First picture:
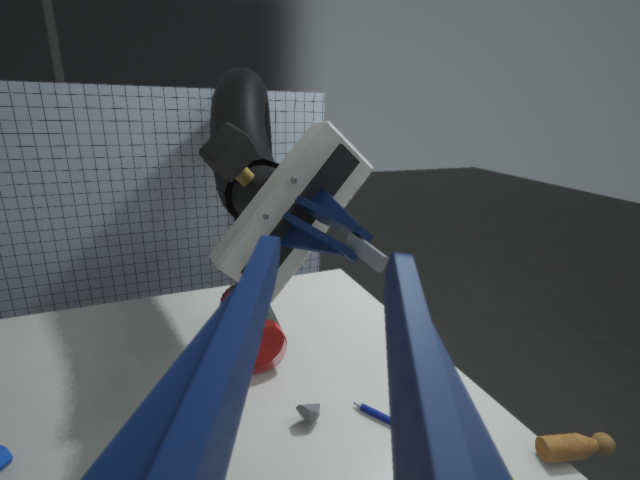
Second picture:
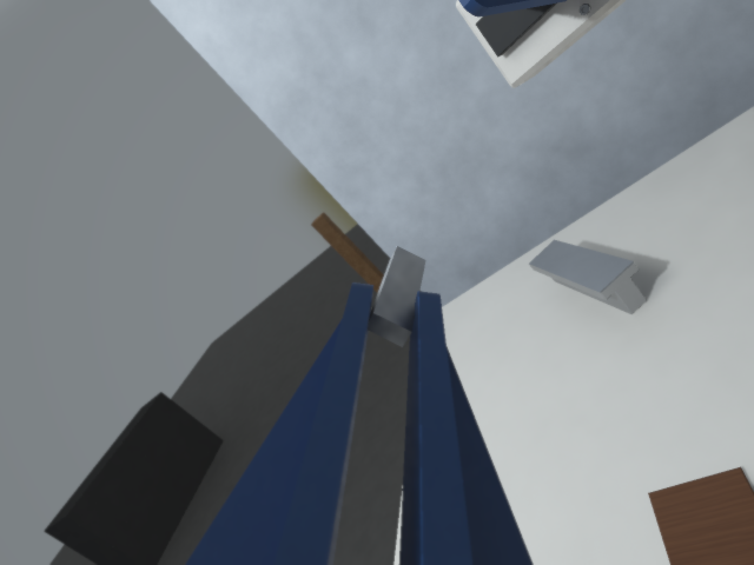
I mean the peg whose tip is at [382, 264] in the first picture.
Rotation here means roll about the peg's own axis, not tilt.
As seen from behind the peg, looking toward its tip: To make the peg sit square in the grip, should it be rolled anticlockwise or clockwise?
Anticlockwise
